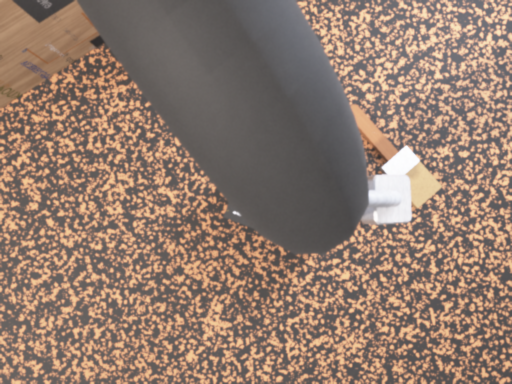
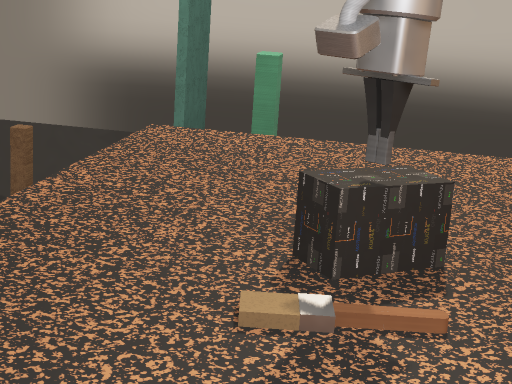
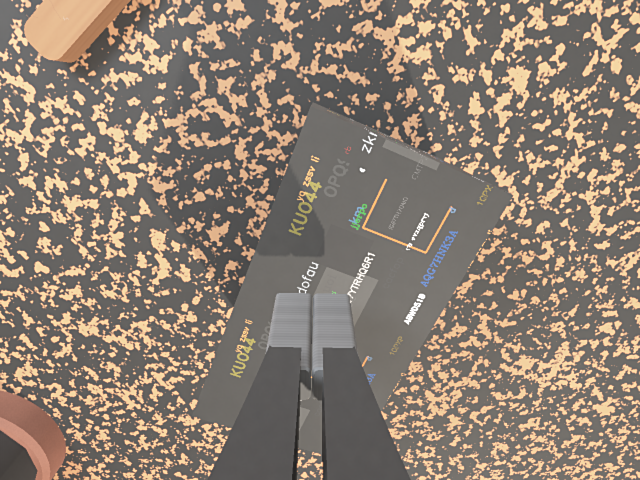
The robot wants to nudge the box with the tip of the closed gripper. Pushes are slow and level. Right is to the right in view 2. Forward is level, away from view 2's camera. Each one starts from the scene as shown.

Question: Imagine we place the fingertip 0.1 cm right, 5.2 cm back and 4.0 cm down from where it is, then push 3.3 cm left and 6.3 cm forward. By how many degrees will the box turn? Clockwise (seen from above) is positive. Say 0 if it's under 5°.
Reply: 39

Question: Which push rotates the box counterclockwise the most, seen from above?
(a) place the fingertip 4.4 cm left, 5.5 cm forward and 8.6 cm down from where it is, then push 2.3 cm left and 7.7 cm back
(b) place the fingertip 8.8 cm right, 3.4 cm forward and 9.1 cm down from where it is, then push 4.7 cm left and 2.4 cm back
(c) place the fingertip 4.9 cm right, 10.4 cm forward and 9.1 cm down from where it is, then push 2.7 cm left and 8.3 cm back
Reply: (a)

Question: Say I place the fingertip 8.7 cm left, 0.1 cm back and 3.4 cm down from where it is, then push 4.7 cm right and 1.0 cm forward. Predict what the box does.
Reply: It slides along with almost no turn.
